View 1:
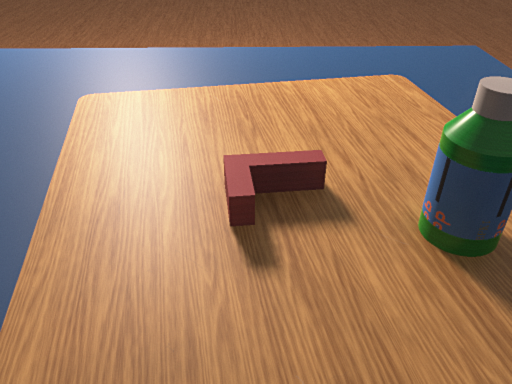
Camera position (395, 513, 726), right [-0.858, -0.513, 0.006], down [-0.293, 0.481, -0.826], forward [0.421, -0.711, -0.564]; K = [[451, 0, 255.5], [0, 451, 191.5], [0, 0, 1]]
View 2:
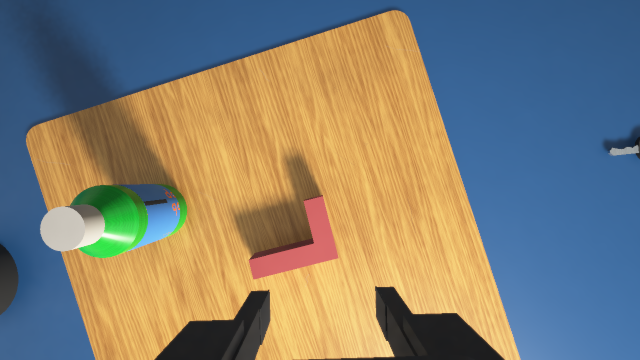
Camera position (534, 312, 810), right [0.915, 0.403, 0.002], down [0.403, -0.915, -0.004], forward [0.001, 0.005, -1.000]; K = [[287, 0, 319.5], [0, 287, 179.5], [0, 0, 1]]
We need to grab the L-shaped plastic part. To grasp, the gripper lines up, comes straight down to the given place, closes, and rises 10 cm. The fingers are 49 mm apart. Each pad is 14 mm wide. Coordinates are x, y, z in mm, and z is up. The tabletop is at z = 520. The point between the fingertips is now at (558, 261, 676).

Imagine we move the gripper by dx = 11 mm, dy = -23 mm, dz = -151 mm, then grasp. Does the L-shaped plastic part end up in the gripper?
No

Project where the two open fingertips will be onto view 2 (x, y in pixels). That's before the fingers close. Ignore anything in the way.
(296, 265) and (346, 263)

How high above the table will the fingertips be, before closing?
6 mm
